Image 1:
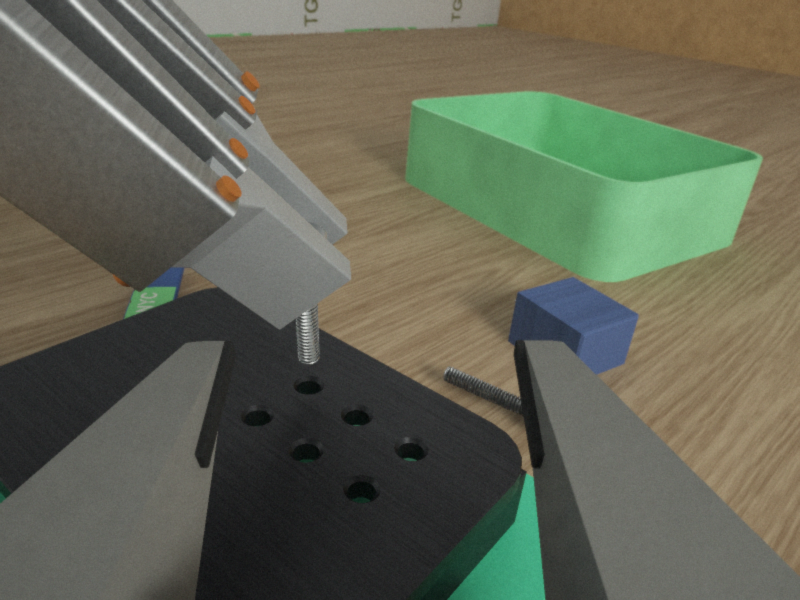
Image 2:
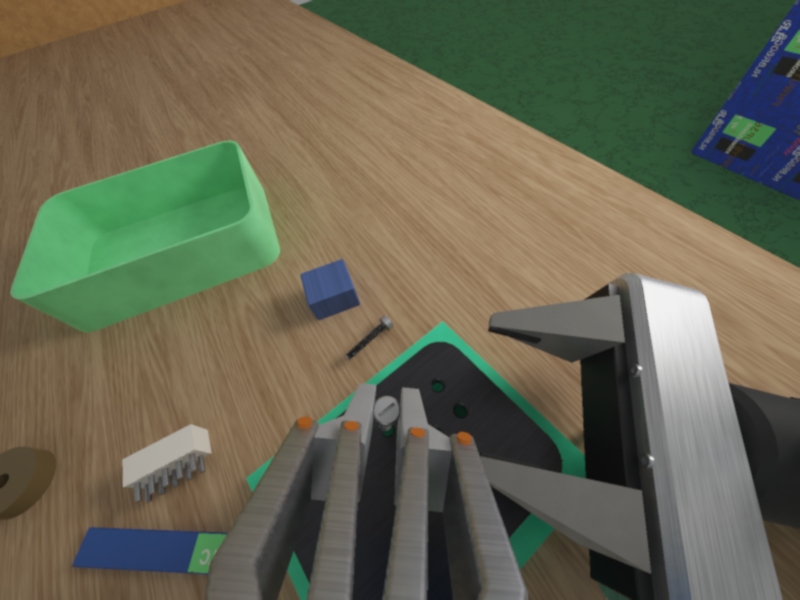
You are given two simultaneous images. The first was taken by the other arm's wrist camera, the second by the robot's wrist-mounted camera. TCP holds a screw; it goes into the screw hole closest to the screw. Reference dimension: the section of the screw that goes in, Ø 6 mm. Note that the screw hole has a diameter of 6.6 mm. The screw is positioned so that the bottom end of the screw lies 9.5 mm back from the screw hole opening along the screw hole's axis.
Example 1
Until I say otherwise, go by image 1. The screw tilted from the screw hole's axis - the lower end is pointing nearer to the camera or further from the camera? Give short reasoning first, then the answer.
Lower end at (308, 357)
10 mm back along its center line: (307, 330)
If it were straight, that would be at (309, 326)
The difference has a component of 3.3 px nearer to the camera
At about 2.01 px/mm, that's 3.3 / 2.01 = 1.6 mm
Its tail end leans asin(1.6 / 10) = 9° that way, so its lower end points further from the camera
Answer: further

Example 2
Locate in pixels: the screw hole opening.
(308, 385)

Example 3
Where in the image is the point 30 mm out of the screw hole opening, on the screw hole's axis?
(309, 291)

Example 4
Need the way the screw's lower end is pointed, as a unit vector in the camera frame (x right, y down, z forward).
[-0.05, 0.78, 0.63]

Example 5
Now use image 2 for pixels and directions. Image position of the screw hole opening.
(387, 429)

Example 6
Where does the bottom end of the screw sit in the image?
(385, 425)

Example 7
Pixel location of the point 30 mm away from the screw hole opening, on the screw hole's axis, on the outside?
(378, 415)

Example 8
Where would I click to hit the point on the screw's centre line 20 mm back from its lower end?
(385, 418)

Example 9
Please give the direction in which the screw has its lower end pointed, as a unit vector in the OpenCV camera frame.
[-0.06, 0.49, 0.87]

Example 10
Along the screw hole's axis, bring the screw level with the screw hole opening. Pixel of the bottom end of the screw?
(387, 429)

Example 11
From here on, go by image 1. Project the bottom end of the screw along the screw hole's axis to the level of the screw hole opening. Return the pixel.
(308, 385)
